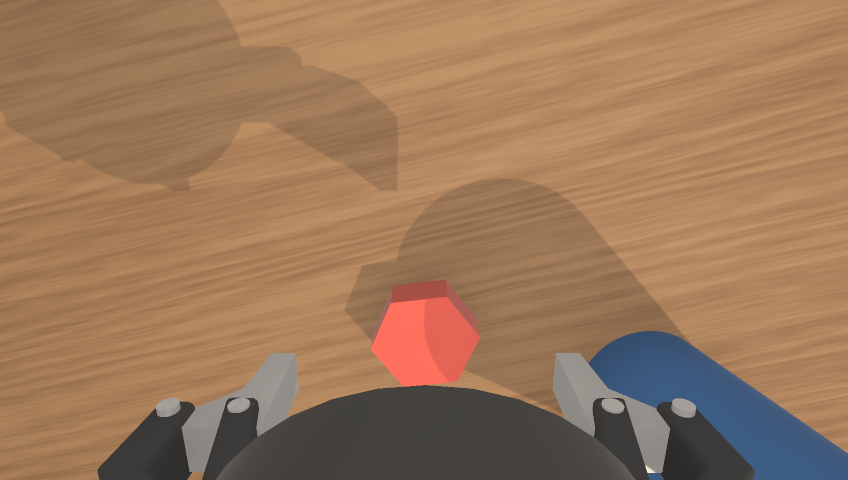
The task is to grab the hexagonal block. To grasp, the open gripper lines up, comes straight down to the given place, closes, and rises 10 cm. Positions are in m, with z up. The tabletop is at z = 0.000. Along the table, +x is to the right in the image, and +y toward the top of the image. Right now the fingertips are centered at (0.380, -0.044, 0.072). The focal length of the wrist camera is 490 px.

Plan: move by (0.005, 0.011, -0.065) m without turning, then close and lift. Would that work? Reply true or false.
false
